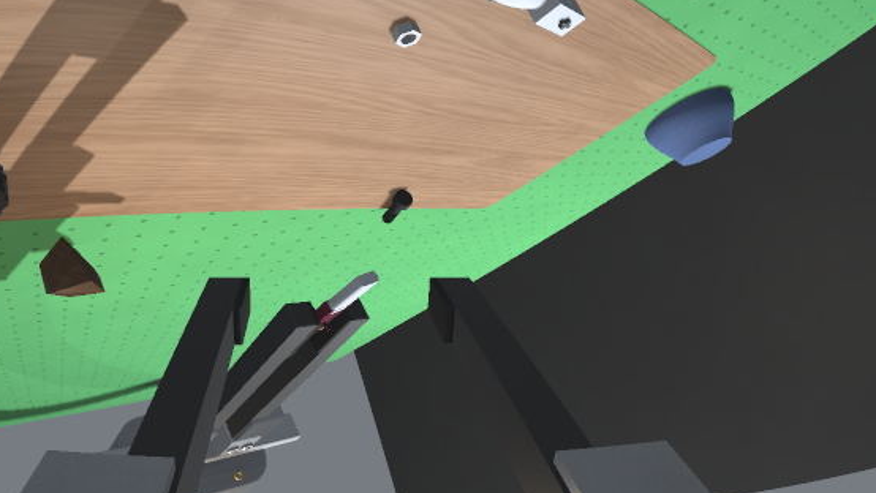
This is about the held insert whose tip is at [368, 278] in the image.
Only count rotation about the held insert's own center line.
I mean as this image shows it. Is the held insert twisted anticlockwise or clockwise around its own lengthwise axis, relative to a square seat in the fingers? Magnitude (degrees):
Anticlockwise, 12°
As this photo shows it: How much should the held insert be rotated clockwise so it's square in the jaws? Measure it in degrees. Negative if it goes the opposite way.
12
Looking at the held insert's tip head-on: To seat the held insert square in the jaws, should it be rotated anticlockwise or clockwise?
Clockwise
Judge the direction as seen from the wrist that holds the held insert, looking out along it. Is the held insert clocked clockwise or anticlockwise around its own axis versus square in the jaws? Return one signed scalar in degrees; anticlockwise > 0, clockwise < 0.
-12
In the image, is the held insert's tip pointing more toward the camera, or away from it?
Toward
